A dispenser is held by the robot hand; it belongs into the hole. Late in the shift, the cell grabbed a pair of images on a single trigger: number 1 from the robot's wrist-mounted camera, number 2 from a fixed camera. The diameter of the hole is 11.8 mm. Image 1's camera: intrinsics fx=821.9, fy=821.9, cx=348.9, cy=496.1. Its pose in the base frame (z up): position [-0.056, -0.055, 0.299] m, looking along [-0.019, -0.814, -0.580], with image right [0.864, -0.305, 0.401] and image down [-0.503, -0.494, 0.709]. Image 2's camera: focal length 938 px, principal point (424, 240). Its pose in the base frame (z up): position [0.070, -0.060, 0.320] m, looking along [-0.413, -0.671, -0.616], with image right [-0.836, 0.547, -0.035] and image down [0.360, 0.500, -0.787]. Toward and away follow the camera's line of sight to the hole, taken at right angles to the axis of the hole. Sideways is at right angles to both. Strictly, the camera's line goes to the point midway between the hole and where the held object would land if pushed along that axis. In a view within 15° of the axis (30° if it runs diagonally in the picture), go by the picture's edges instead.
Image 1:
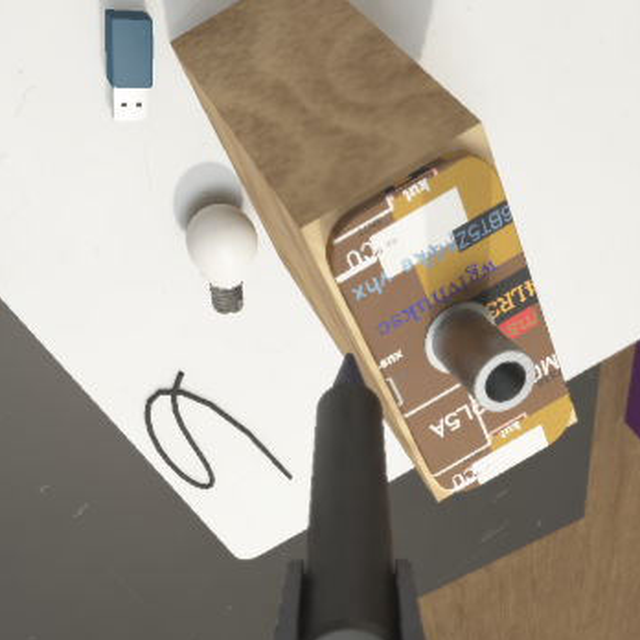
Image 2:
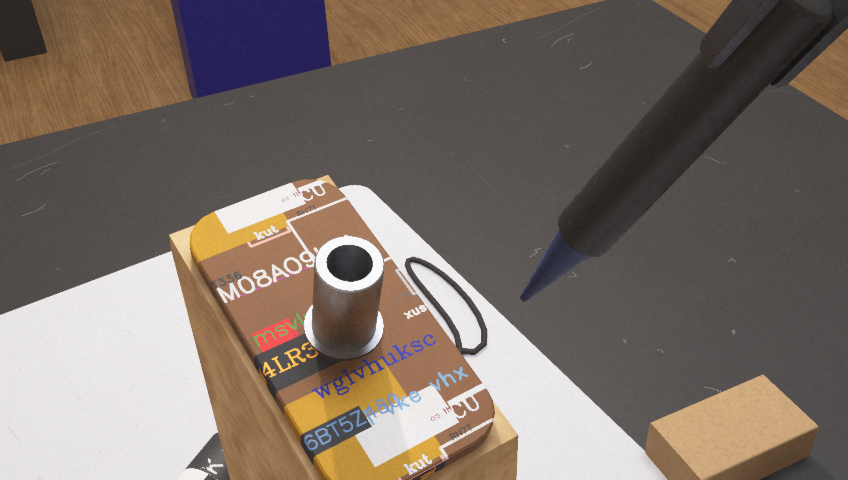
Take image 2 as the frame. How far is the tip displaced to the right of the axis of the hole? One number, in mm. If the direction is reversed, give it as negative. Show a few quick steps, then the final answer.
Tip at (523, 298), hole at (349, 262)
Gap along the axis ≈ 0.5 mm
Pushed straight in, it lands at (523, 299)
Its miss has a component of 177.4 px to the right
Scale that way ≈ 3.97 px/mm
Offset = 177.4 / 3.97 = 44.7 mm
Final answer: +44.7
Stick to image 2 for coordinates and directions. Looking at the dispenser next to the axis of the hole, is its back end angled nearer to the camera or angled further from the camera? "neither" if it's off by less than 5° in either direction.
neither
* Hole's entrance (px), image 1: (505, 382)
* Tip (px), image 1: (349, 356)
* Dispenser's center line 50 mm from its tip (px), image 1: (349, 466)
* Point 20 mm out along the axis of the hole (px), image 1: (543, 418)
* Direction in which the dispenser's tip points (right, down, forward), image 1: [0.00, -0.55, 0.84]
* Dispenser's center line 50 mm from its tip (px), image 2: (637, 173)
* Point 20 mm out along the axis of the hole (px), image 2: (354, 212)
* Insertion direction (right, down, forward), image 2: [-0.12, 0.62, 0.78]
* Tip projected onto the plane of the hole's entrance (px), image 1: (348, 356)
